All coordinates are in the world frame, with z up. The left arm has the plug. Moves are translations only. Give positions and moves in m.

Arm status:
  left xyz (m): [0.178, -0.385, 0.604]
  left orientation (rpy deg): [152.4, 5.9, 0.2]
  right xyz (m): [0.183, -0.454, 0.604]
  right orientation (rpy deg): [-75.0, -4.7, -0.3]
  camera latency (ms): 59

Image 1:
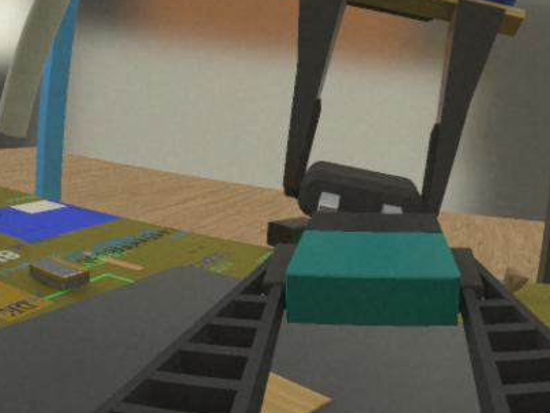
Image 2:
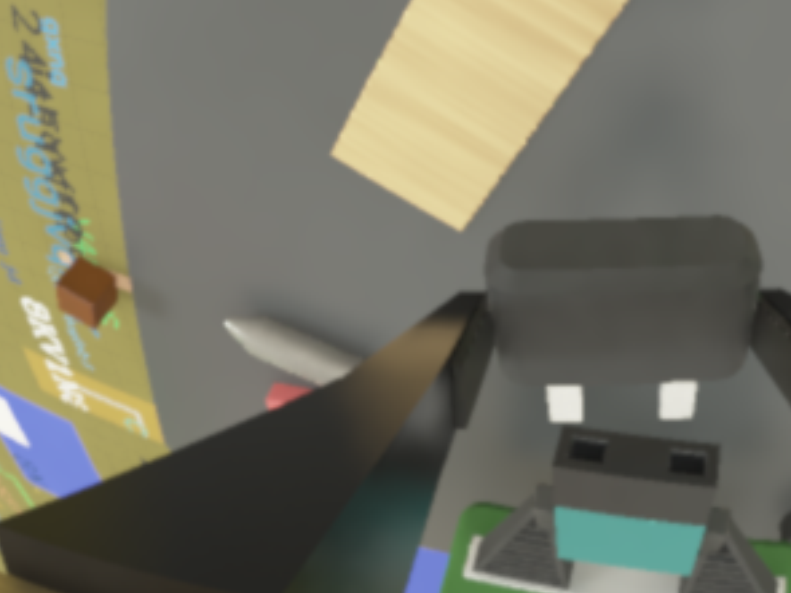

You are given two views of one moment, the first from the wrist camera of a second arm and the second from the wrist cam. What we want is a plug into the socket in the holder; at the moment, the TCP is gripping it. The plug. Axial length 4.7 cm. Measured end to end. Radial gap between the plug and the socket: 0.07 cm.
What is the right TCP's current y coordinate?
-0.454 m
